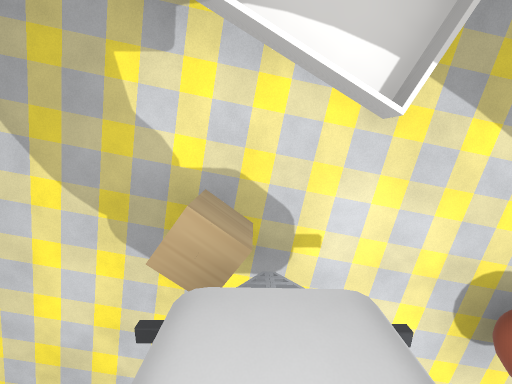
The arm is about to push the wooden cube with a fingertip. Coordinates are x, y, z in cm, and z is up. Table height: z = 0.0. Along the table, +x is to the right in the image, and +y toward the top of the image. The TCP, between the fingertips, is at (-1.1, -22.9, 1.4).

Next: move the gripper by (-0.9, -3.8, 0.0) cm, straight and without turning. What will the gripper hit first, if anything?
Nothing
